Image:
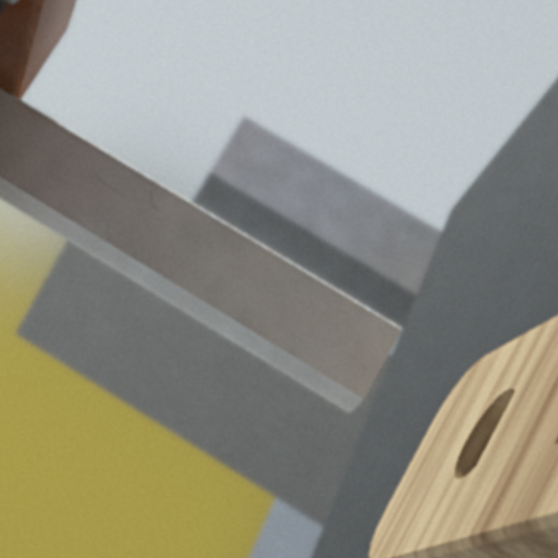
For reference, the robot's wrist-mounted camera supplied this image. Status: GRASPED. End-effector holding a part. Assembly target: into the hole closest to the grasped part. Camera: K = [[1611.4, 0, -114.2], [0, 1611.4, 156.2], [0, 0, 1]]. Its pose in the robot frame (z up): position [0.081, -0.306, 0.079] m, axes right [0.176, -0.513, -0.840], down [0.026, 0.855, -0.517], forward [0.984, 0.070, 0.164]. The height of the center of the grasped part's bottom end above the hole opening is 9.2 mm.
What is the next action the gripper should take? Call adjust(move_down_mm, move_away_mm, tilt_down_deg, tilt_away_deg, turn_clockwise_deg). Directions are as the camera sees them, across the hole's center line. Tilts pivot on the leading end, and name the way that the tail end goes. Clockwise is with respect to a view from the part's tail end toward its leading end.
adjust(-0.2, 0.0, 0, 0, 0)
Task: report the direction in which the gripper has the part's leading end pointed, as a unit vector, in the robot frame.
[0.00, 0.00, -1.00]
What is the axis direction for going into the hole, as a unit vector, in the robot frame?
[0.00, 0.00, -1.00]
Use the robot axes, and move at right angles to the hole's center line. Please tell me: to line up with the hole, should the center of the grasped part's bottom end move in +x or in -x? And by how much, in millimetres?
0.0 mm
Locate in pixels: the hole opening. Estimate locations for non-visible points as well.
[484, 433]
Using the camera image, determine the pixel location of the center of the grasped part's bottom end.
[374, 369]
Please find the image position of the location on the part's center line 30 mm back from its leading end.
[39, 167]
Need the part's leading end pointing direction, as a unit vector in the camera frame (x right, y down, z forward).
[0.84, 0.52, -0.16]
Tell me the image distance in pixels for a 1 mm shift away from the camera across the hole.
3.1
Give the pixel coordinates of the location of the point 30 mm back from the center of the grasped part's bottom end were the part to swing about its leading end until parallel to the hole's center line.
[39, 167]
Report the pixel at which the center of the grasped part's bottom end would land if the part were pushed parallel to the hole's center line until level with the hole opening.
[482, 435]
